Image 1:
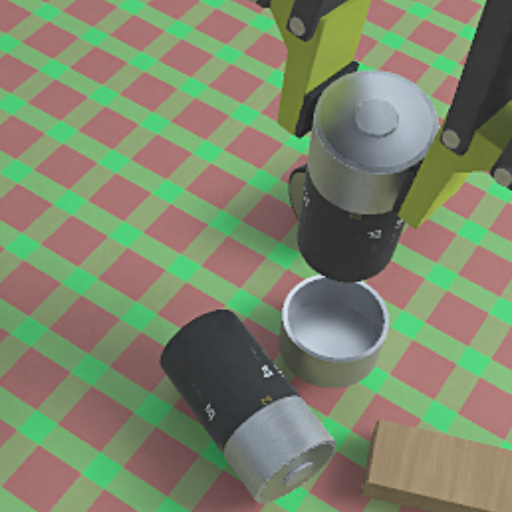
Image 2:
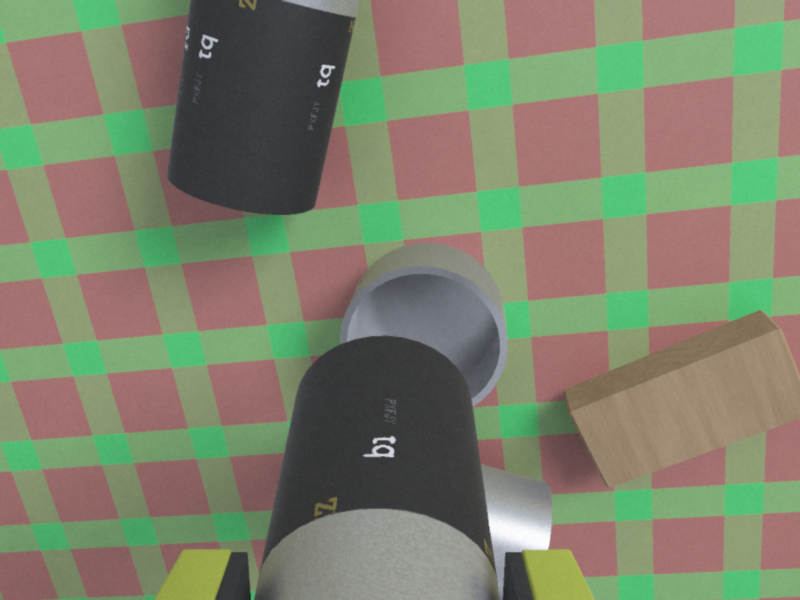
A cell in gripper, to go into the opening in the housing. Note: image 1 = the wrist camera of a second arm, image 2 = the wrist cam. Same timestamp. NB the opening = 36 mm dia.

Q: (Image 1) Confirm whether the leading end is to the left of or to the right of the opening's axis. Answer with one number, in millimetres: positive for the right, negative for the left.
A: -2.7
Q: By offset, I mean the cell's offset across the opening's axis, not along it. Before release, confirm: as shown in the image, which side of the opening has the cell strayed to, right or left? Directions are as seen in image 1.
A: Left
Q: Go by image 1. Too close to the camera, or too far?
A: Too far.
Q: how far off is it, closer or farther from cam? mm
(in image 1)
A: farther, 5.5 mm
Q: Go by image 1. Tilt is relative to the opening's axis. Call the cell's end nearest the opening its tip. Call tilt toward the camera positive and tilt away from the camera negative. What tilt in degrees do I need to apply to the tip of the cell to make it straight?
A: +10°
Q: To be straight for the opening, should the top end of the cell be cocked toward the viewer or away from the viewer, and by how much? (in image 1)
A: Away from the viewer, 10°
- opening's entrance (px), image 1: (336, 316)
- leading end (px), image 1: (346, 238)
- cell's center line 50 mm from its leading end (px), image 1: (369, 145)
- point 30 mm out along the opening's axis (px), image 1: (348, 265)
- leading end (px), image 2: (383, 409)
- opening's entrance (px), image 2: (422, 346)
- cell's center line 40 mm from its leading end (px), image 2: (378, 587)
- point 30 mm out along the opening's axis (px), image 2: (413, 409)
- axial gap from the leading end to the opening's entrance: 36.7 mm
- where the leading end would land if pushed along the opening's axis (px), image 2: (401, 331)
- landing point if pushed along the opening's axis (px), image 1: (331, 303)
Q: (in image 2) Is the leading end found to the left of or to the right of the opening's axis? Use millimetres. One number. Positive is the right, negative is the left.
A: -5.5
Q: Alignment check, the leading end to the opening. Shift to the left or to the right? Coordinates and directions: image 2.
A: right
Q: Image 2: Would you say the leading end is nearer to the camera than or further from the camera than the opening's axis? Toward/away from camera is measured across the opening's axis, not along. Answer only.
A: nearer
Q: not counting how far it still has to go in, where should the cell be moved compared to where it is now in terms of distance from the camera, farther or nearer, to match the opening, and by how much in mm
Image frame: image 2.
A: farther, 2.7 mm
